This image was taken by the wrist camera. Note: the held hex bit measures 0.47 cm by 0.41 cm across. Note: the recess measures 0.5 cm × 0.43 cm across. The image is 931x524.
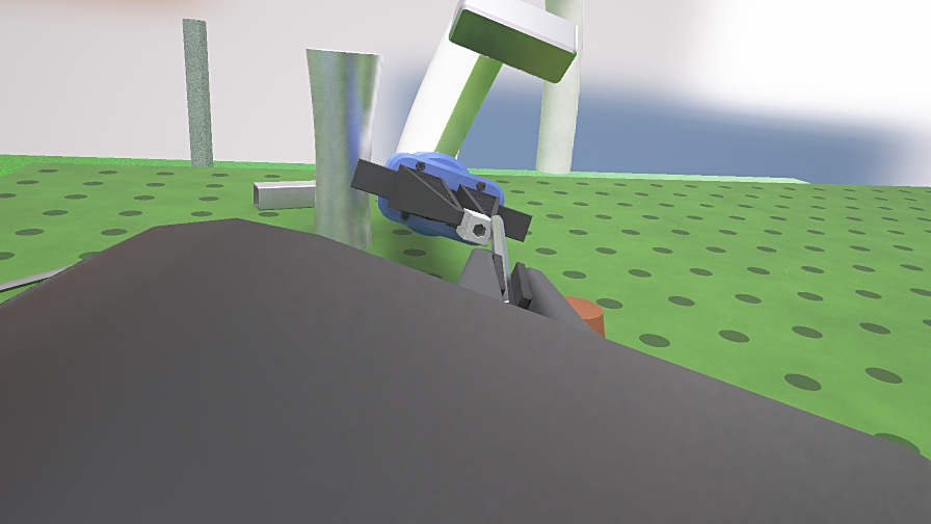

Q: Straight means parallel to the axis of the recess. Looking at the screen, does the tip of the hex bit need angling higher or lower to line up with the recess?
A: Lower
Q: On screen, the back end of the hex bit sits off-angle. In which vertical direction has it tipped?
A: Down
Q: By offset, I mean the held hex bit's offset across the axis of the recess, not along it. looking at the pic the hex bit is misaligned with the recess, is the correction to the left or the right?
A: to the left
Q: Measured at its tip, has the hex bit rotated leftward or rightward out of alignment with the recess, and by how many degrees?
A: Rightward, 9°
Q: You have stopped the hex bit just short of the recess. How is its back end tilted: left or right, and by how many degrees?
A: Left, 9°
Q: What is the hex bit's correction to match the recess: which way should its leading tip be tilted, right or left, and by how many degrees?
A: Left, 9 degrees
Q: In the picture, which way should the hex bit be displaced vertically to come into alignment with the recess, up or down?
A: Down
